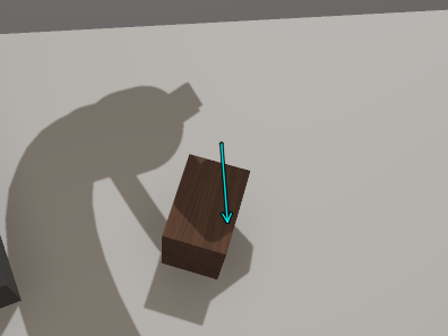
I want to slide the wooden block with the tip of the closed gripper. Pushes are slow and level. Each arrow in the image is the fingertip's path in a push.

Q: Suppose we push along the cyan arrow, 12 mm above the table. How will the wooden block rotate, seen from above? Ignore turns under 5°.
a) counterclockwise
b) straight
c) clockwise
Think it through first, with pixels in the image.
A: The push goes from [221, 143] to [227, 222].
In the image, it goes mostly down.
The center of mass is at [203, 219]. Projected to the push's height, it's at [202, 227].
The push's line passes right of the center of mass.
Pushing down, right of the center of mass, turns it clockwise.
Answer: c
